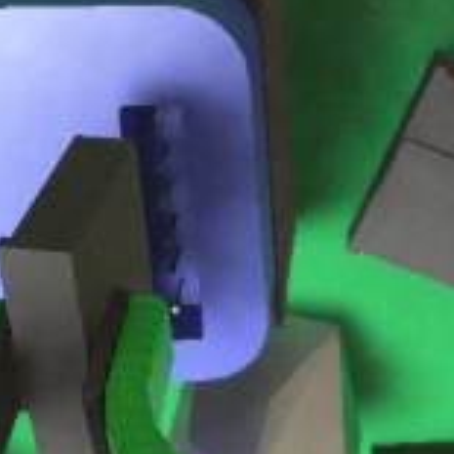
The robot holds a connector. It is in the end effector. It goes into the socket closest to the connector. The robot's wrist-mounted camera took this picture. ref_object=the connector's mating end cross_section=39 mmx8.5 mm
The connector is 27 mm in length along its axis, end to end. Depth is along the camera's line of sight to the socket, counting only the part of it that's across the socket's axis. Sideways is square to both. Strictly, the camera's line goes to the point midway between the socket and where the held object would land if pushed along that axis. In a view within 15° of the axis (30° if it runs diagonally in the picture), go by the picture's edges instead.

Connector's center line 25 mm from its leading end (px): (61, 374)
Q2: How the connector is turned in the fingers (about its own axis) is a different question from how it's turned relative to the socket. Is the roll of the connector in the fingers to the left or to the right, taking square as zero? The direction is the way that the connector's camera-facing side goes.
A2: Right
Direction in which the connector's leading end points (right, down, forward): [0.14, -0.60, 0.79]
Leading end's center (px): (120, 257)
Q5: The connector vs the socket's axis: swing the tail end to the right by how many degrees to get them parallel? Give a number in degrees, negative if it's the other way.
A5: 4
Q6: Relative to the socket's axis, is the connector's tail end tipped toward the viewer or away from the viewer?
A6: Away
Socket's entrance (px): (163, 229)
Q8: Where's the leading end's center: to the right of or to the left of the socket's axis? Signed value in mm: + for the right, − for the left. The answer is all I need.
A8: -4.3
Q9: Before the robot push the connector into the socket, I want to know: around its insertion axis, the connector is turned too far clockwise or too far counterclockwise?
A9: Too far clockwise
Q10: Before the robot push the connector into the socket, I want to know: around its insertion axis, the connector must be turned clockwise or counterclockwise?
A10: Counterclockwise
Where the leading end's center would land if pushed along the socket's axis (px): (136, 215)
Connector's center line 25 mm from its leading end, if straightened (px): (83, 357)
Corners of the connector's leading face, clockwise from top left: (72, 133), (136, 138), (163, 366), (107, 360)
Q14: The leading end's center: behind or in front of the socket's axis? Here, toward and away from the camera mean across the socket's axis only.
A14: In front
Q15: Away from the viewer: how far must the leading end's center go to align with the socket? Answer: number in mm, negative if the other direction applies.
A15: 0.8
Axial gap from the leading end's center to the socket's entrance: 12.8 mm
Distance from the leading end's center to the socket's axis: 4.4 mm
